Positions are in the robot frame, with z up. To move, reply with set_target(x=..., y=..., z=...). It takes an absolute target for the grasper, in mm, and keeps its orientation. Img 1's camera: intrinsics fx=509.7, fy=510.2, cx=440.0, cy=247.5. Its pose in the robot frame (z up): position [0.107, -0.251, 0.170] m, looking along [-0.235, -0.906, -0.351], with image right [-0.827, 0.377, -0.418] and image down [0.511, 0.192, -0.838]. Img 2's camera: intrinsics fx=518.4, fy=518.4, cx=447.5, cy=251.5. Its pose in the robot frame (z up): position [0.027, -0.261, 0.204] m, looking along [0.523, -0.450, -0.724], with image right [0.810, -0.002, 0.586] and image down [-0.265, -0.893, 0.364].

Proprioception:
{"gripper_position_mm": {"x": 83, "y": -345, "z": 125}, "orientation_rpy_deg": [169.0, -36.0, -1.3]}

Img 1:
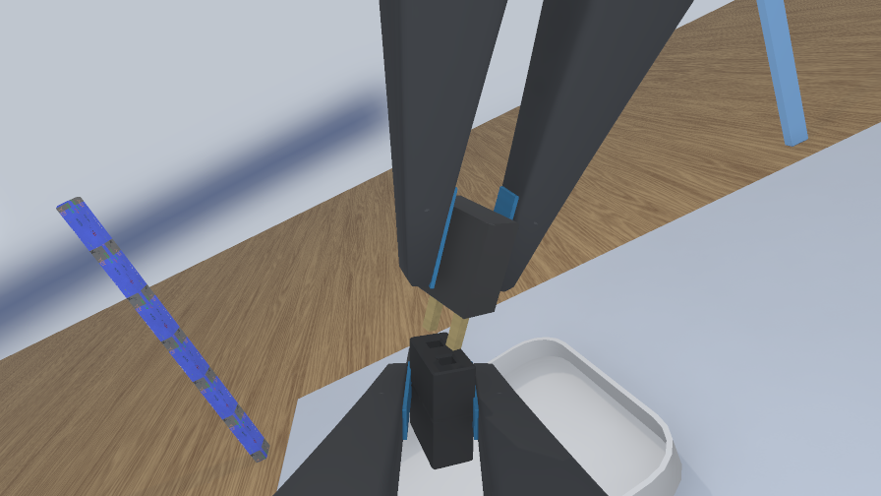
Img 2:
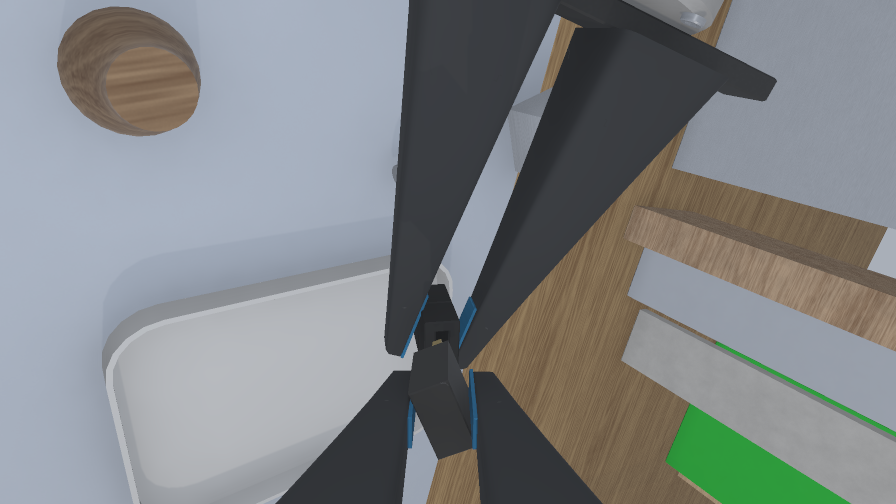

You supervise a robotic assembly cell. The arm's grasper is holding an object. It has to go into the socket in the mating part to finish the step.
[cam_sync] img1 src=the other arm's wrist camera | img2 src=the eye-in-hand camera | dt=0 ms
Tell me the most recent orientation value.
[169.0, -36.0, -1.3]
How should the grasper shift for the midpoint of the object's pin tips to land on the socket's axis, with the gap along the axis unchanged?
set_target(x=83, y=-345, z=125)
